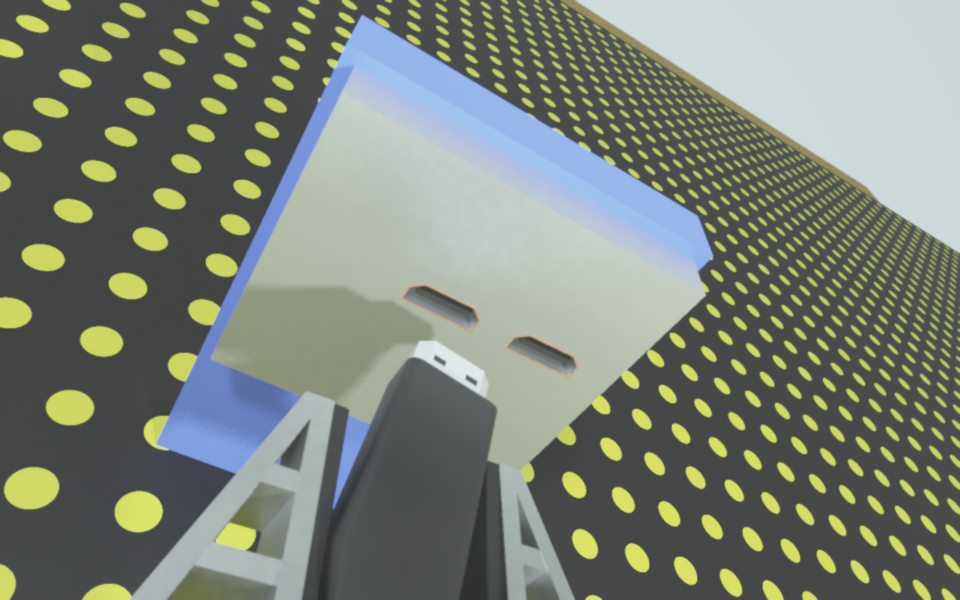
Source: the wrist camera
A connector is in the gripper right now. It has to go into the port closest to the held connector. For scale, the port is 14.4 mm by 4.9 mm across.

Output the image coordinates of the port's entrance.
[443, 305]
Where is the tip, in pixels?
[453, 363]
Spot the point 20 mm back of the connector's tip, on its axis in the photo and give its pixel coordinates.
[427, 444]
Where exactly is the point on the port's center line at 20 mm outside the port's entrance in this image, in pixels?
[433, 385]
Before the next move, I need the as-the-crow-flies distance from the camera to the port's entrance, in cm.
12.7 cm
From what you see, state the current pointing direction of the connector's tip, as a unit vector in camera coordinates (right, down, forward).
[0.15, -0.51, 0.85]
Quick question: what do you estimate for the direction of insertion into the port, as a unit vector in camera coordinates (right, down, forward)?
[0.04, -0.63, 0.78]
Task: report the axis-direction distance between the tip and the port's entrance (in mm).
13 mm
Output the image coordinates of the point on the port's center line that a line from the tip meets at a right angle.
[437, 356]
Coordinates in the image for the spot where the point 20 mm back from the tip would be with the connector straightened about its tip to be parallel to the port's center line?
[444, 459]
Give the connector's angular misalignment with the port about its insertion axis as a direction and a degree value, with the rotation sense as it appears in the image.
clockwise 2 deg
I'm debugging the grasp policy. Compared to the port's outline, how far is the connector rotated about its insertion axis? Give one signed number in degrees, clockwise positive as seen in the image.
2°
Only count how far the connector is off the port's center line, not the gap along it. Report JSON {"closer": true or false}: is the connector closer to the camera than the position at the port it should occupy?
{"closer": false}
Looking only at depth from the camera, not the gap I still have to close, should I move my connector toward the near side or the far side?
Toward the near side.
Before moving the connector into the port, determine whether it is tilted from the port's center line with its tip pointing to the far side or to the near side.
far side
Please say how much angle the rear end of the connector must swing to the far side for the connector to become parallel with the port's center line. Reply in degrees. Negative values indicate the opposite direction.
7
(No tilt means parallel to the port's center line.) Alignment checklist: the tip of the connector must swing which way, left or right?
left
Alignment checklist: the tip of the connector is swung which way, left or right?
right
